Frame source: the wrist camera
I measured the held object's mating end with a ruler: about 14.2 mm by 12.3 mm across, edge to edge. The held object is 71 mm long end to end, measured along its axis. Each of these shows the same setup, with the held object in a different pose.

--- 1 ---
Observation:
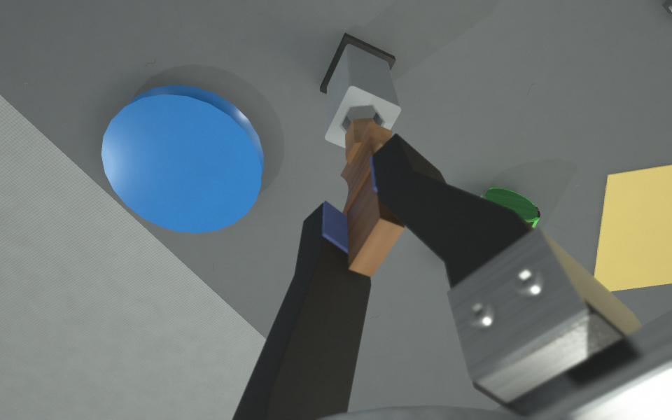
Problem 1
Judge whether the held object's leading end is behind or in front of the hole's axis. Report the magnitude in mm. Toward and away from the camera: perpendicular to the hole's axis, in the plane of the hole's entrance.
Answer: In front, 0.1 mm
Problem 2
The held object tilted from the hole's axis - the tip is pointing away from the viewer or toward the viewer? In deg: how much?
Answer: 0°
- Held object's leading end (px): (363, 132)
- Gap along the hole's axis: 8.5 mm

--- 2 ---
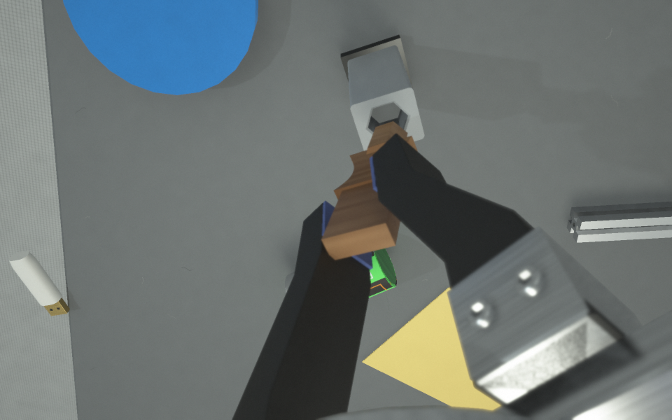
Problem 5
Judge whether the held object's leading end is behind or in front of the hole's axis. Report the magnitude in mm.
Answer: Behind, 2.3 mm
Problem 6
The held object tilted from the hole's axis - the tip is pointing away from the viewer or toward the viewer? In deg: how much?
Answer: Away, 6°
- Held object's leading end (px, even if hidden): (390, 137)
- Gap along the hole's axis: 9.2 mm

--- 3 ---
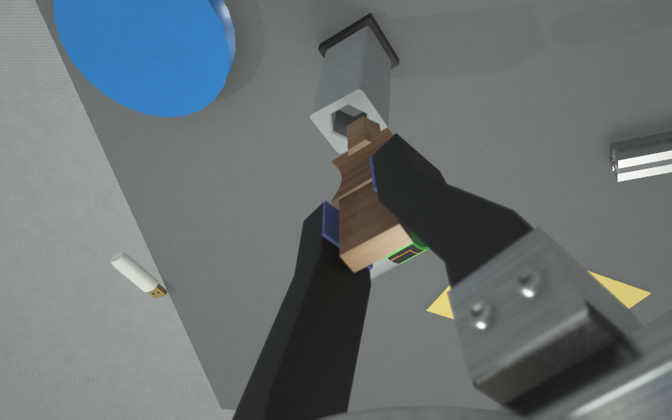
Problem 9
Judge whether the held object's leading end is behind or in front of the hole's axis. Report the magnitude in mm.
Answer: In front, 4.4 mm
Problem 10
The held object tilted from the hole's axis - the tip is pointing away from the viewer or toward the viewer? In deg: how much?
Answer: Away, 10°
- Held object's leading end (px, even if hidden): (363, 132)
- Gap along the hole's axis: 11.7 mm

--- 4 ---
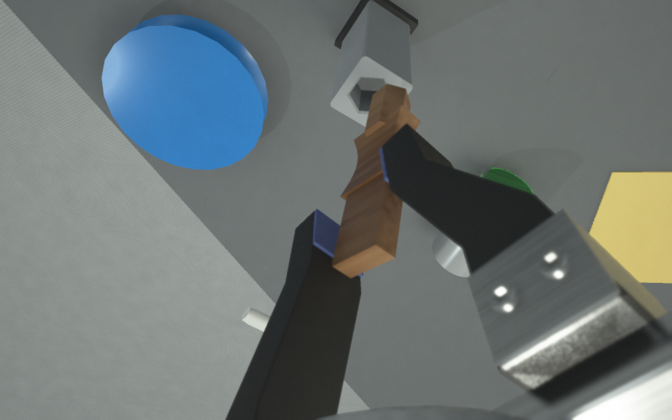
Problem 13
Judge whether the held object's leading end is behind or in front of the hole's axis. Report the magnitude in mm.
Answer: In front, 4.4 mm
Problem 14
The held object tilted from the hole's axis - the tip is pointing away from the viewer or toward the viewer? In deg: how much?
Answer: Toward, 9°
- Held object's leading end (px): (391, 98)
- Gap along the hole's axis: 9.5 mm

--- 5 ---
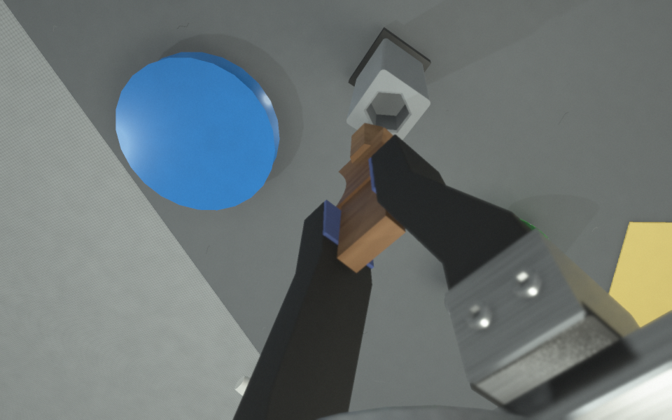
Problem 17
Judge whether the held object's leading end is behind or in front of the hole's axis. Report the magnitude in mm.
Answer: Behind, 9.9 mm
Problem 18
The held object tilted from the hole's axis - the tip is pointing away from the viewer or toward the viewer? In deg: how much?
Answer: Toward, 1°
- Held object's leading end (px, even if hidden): (369, 138)
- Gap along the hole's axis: 3.1 mm

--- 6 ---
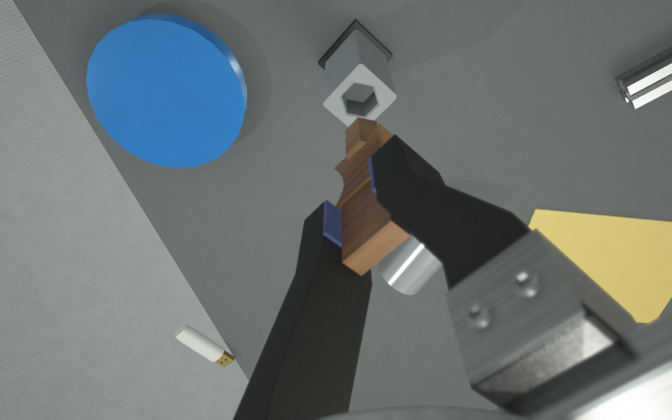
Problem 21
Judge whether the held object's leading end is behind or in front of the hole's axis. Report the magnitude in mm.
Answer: 0.0 mm
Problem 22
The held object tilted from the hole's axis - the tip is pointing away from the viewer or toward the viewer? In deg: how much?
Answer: 0°
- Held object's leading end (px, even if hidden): (363, 133)
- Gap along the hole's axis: 33.2 mm
